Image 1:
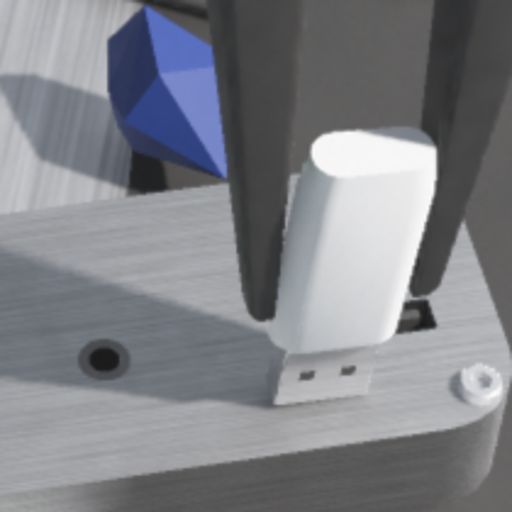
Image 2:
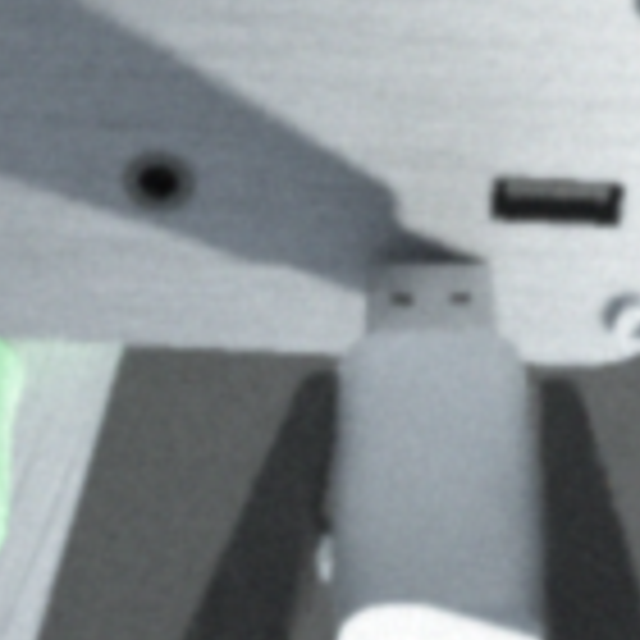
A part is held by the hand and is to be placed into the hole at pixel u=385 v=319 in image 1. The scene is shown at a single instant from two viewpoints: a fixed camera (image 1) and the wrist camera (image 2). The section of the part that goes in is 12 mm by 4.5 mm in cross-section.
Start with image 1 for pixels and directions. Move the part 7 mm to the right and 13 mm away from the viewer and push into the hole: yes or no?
No. Tilt the part's rear end 4 deg to the left, pivoting on its tip. Then make that move, and push it straight in.
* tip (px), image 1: [316, 386]
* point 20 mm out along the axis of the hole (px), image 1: [402, 217]
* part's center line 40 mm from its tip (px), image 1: [368, 174]
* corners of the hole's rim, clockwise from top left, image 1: [333, 311], [427, 297], [438, 328], [342, 342]
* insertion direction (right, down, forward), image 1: [-0.02, 0.59, 0.81]
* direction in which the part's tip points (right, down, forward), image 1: [-0.09, 0.59, 0.80]
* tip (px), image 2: [429, 283]
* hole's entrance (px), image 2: [557, 202]
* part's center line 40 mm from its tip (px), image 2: [440, 600]
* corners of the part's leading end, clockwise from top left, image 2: [365, 263], [493, 263], [491, 302], [365, 303]
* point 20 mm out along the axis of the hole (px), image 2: [563, 329]
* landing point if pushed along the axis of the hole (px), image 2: [429, 280]
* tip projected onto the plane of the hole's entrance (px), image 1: [315, 389]
